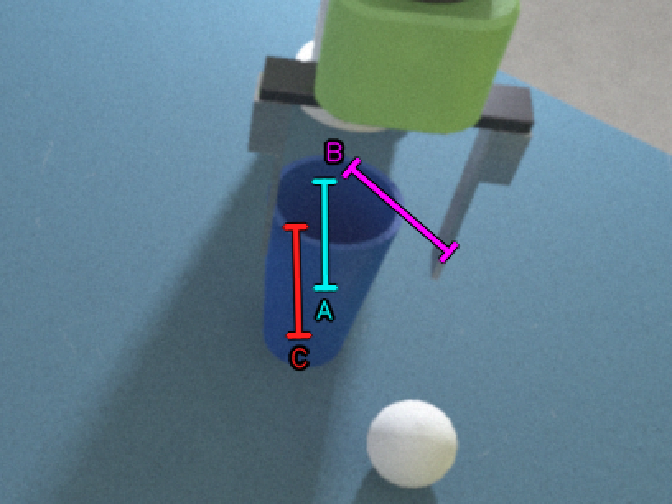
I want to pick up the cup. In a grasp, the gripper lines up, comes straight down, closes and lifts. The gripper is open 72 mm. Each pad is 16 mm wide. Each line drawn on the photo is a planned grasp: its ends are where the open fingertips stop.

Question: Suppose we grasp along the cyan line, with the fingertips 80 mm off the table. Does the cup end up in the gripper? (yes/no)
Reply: yes
